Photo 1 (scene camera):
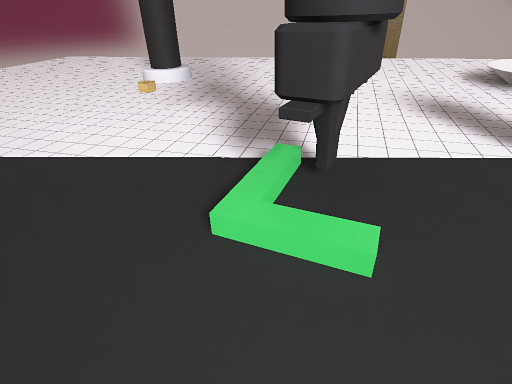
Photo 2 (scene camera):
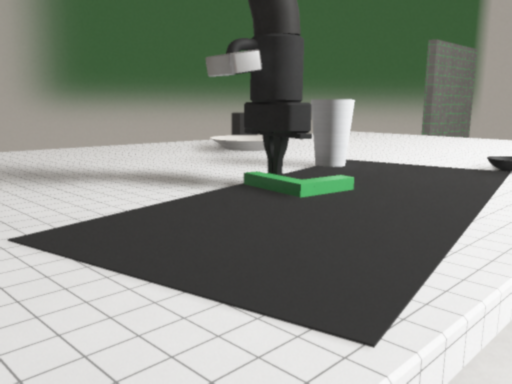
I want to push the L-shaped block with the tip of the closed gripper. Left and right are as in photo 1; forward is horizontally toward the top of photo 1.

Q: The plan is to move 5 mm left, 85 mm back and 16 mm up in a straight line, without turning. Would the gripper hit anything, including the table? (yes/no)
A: no
